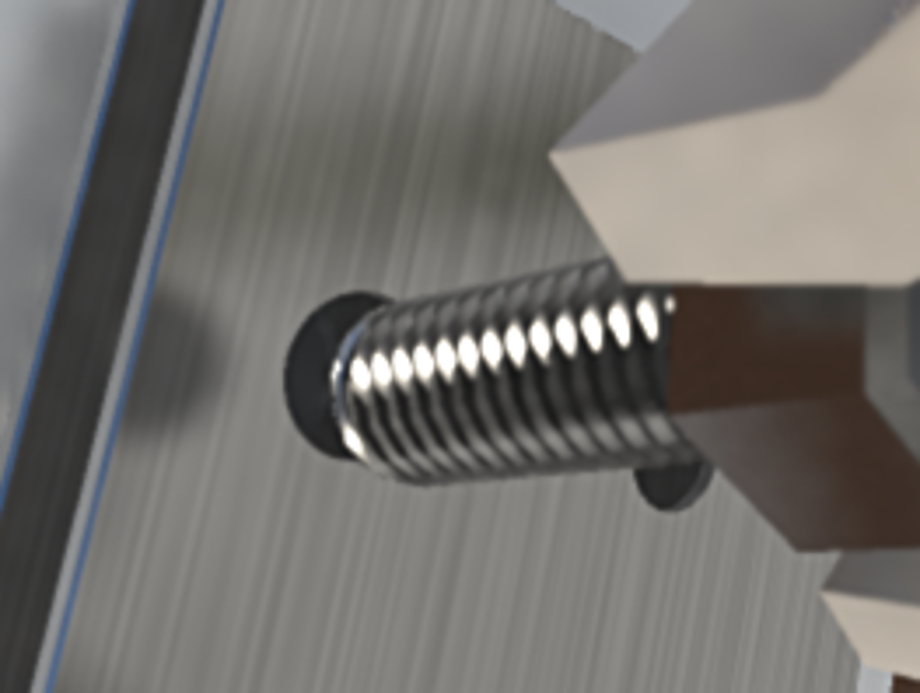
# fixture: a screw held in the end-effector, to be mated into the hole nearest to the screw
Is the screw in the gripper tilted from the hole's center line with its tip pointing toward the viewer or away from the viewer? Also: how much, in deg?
1 degree away

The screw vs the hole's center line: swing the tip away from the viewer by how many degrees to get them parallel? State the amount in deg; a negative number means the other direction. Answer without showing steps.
-1
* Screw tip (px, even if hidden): [411, 394]

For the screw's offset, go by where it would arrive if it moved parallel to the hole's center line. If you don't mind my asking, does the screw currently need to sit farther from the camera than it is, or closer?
farther

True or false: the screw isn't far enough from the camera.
True
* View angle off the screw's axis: 37 degrees
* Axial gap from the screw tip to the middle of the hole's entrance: 19.9 mm

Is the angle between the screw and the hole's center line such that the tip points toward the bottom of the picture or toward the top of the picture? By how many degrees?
9 degrees down
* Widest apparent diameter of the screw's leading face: 172 px
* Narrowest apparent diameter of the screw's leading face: 146 px
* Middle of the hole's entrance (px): [362, 376]

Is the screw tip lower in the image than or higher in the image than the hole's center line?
Lower
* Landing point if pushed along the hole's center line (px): [272, 380]
